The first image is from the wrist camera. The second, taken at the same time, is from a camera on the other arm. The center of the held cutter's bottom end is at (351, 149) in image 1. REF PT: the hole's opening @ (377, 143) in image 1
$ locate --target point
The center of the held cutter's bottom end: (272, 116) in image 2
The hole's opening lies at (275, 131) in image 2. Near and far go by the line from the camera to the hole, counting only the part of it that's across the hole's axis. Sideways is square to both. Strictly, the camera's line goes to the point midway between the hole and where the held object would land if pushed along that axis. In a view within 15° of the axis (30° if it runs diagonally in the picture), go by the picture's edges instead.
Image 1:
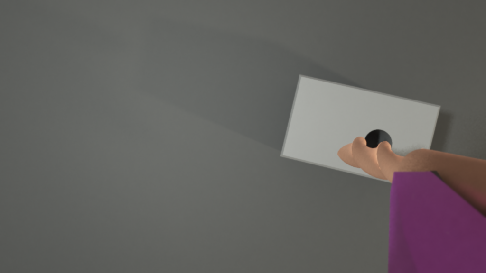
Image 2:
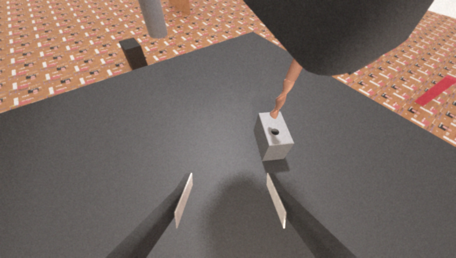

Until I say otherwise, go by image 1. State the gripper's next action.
Tilt the held cutter's tail end 6° left and 2° up in the image, pivoting on its leading end. Move the held cutter 13.5 mm right and 2.0 mm up in the image. Then push it straight in.
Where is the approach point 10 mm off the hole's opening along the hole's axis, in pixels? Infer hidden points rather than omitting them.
(382, 143)
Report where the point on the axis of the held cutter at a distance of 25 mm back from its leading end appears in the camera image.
(370, 155)
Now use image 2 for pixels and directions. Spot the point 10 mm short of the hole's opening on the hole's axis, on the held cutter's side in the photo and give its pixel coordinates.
(277, 127)
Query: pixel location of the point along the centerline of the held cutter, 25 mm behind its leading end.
(278, 104)
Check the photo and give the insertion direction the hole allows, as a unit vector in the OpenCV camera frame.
[-0.05, 0.60, 0.80]
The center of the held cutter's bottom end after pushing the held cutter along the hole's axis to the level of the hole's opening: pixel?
(269, 125)
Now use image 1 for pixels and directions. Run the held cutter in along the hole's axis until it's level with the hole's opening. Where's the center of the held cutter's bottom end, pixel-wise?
(345, 147)
